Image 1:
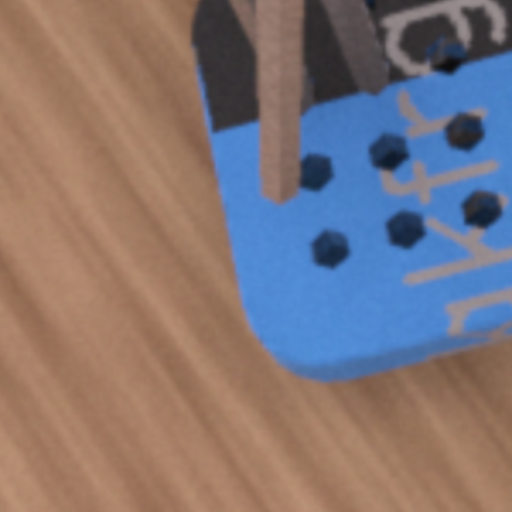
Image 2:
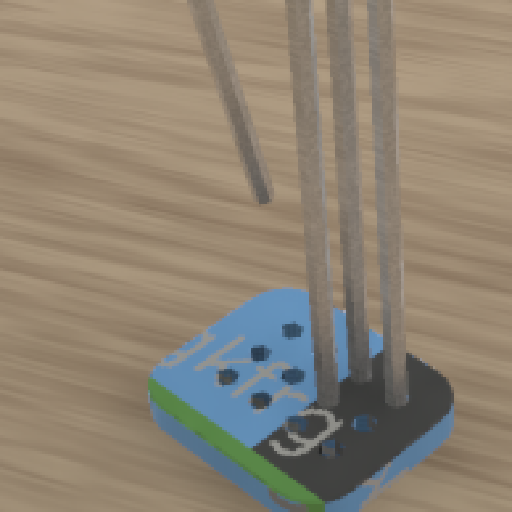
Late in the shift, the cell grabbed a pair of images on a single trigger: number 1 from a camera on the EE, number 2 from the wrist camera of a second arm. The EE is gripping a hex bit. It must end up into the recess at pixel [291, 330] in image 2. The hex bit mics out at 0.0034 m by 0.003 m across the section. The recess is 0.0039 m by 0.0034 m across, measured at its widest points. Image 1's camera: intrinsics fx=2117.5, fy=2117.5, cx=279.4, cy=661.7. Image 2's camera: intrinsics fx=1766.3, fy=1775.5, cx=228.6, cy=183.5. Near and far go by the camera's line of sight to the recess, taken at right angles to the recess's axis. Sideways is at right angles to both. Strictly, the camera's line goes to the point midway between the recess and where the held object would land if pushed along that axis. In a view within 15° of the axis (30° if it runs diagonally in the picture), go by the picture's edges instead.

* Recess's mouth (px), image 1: [329, 249]
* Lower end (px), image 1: [279, 185]
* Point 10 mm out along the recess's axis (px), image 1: [308, 208]
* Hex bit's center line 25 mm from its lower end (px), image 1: [279, 26]
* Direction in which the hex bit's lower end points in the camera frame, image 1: [0.00, 0.20, 0.98]
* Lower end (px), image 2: [264, 197]
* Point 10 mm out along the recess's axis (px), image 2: [287, 281]
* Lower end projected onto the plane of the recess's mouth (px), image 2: [276, 319]
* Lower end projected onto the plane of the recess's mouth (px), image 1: [335, 287]

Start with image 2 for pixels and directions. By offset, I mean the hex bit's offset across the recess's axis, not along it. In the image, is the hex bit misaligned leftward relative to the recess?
Yes

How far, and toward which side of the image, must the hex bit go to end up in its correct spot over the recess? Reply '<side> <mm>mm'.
right 2mm

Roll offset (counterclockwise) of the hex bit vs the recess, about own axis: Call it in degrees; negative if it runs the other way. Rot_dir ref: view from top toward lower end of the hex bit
-11

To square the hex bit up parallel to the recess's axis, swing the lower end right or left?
Left

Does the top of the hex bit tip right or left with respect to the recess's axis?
Left

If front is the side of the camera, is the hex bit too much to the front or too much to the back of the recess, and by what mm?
Too much to the back, 3 mm.

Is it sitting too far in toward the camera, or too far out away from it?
Too far out away from it

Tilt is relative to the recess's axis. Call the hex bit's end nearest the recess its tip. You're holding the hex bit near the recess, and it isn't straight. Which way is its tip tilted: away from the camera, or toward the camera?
away

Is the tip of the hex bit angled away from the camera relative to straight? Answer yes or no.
yes
